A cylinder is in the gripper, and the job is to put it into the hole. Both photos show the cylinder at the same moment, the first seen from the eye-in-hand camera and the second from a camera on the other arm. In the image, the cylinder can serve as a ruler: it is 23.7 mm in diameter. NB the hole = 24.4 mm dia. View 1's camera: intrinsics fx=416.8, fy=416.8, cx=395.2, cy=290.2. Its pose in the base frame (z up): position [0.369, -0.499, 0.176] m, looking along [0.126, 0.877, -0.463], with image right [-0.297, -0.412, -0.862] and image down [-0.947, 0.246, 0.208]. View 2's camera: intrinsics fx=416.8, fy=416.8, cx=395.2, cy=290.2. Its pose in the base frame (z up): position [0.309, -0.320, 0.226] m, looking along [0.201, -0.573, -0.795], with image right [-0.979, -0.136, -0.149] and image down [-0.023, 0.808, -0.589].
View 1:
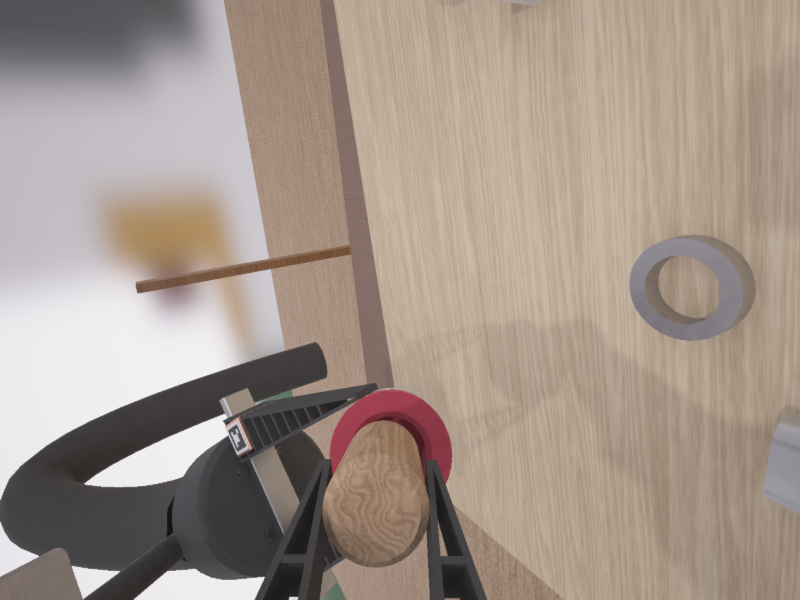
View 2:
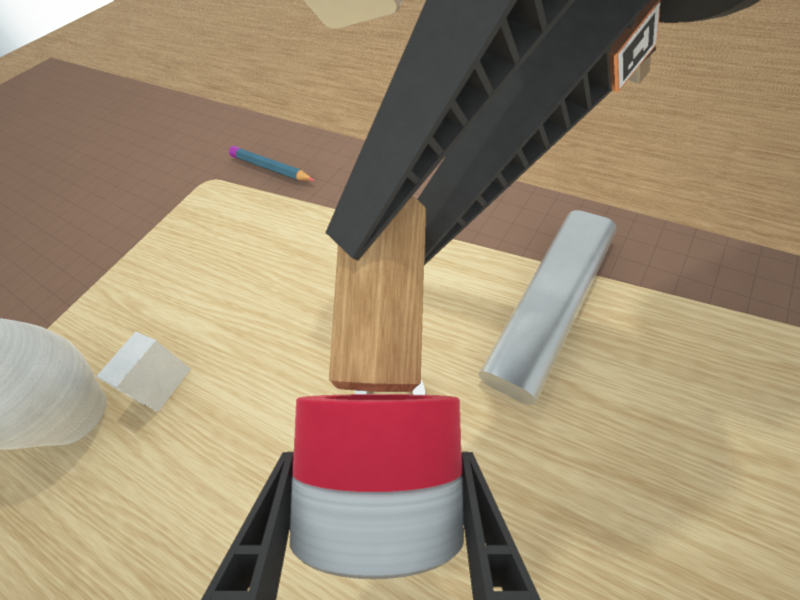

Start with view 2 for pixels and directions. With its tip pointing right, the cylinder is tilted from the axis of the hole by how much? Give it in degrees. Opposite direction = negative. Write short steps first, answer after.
Tip at (374, 389)
30 mm back along its center line: (380, 275)
If it were straight, that would be at (375, 276)
The difference has a component of 4.3 px right
At about 3.69 px/mm, that's 4.3 / 3.69 = 1.2 mm
Its tail end leans asin(1.2 / 30) = 2° that way, so its tip points left
Answer: -2

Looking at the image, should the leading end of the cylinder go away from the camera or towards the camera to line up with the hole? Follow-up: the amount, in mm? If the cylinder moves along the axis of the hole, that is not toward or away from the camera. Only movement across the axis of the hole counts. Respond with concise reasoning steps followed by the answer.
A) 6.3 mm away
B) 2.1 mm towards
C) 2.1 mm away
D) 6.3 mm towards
Tip at (374, 389), hole at (378, 397)
Gap along the axis ≈ 2.1 mm
Pushed straight in, it lands at (374, 397)
Its miss has a component of 0.4 px towards the camera
Scale that way ≈ 0.19 px/mm
Offset = 0.4 / 0.19 = 2.1 mm
Answer: C

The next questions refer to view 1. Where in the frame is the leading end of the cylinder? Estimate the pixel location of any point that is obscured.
(383, 456)

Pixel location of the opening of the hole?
(390, 454)

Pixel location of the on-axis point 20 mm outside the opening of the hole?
(389, 467)

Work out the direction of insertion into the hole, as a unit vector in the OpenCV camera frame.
[0.00, 0.20, 0.98]

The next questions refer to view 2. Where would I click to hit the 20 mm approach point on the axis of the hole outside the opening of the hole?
(379, 321)

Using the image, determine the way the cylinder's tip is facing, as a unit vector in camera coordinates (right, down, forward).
[-0.04, 0.98, -0.18]

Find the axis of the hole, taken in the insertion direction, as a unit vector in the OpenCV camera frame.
[0.00, 0.98, -0.20]

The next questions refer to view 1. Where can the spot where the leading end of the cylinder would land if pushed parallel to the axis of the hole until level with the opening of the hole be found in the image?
(383, 454)
